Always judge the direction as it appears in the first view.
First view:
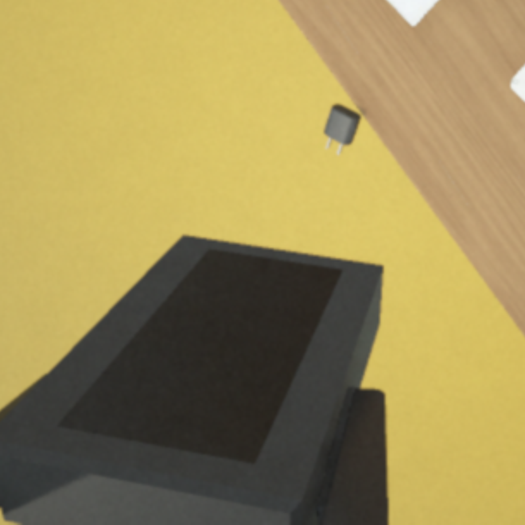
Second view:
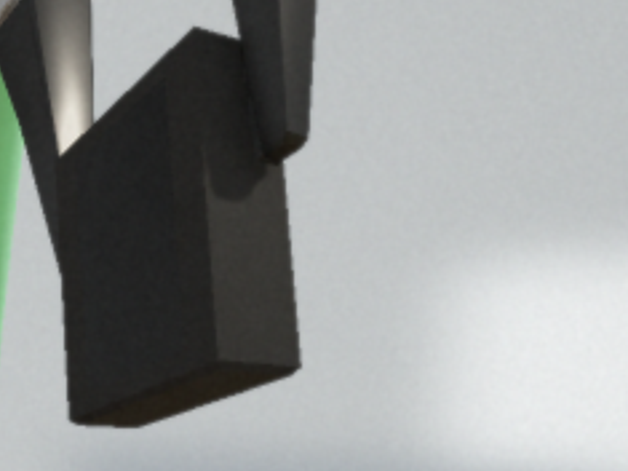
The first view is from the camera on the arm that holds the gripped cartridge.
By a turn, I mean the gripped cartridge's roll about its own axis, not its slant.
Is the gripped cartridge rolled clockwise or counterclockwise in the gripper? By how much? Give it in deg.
5.0° clockwise
